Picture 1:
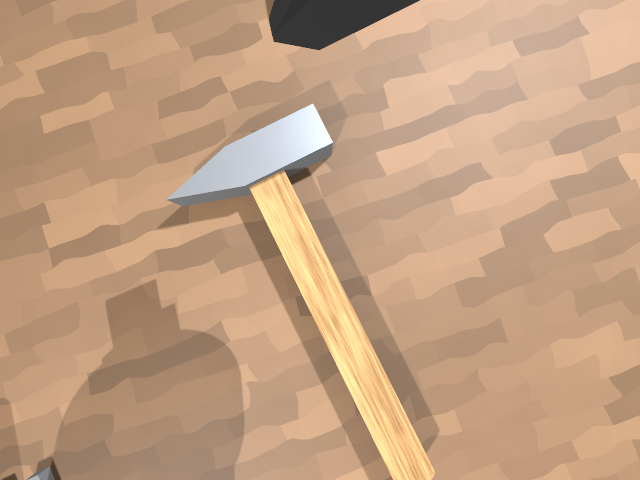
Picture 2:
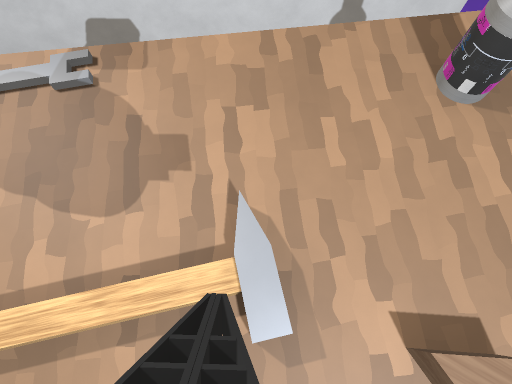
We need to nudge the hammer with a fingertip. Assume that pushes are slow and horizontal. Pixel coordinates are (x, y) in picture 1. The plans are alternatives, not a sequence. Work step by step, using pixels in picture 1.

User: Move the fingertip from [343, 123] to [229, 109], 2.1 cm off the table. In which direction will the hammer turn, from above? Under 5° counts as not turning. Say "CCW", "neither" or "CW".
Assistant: Center of mass: [272, 178]
Looking along the push, its line passes 4.4 cm right of the center of mass.
Pushing on the right turns it counterclockwise.
Answer: CCW

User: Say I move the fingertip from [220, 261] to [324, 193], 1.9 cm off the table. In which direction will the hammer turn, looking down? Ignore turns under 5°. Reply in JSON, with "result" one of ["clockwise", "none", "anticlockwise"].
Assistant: Center of mass: [272, 178]
Looking along the push, its line passes 3.0 cm right of the center of mass.
Pushing on the right turns it counterclockwise.
Answer: {"result": "anticlockwise"}

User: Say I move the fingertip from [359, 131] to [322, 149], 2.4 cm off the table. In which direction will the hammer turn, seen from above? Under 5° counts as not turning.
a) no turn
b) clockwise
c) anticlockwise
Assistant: Center of mass: [272, 178]
The line of the push goes through the center of mass.
That leaves almost no lever to turn it.
Answer: a
